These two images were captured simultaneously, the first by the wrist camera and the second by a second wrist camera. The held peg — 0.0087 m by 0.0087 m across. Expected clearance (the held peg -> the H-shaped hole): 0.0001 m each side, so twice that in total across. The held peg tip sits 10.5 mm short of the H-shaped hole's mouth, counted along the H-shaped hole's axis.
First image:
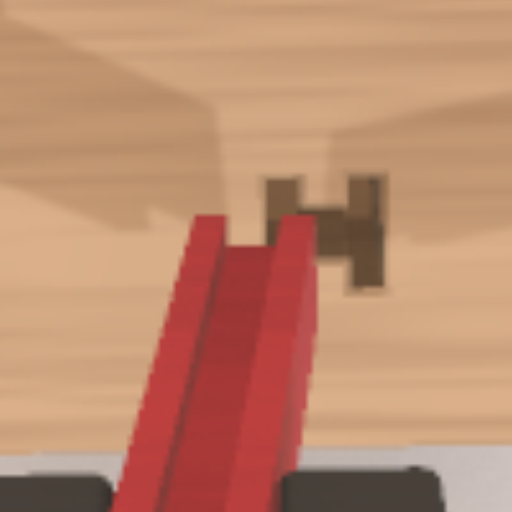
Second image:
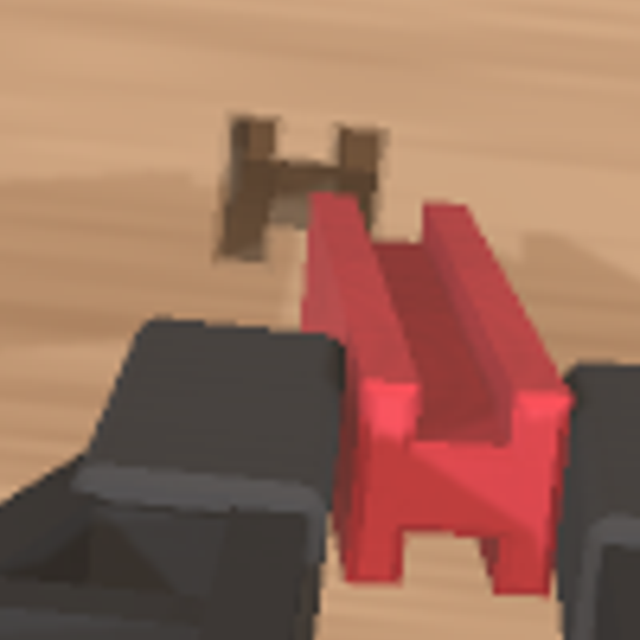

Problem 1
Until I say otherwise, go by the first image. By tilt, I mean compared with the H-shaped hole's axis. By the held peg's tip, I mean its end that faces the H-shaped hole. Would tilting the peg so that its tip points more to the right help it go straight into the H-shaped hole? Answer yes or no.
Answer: no

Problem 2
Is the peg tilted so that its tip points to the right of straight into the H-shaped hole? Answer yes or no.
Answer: yes

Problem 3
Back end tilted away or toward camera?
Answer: away

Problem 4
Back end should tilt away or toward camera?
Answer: toward

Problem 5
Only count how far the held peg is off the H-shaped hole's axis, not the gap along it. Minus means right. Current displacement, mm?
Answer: 5.2 mm

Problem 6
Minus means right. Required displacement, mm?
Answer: -5.2 mm

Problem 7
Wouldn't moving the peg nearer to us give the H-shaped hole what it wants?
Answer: No

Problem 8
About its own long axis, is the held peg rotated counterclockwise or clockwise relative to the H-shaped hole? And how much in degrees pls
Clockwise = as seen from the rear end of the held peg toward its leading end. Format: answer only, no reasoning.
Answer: 0.0°
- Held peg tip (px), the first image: (256, 268)
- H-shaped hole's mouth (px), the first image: (325, 235)
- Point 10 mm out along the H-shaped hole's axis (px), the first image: (329, 271)
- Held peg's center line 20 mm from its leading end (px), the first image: (230, 394)
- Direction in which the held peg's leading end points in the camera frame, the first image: [0.11, -0.34, 0.93]
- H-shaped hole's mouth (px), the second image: (300, 198)
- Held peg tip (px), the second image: (381, 272)
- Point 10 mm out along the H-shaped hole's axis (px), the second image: (289, 251)
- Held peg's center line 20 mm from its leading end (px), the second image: (409, 352)
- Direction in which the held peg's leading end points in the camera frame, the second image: [-0.09, -0.19, 0.98]
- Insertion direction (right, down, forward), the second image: [0.01, -0.32, 0.95]
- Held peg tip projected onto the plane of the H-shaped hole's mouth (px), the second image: (387, 215)
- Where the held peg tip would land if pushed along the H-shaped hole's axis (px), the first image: (256, 230)

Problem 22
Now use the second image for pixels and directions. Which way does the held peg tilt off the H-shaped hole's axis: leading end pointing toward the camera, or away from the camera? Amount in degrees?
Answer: 8.1° away

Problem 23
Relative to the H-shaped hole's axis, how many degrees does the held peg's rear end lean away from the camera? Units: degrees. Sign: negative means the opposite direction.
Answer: -8.1

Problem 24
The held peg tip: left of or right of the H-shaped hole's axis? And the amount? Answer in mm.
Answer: 5.3 mm right

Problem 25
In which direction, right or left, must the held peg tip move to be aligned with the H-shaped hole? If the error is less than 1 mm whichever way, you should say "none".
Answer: Left
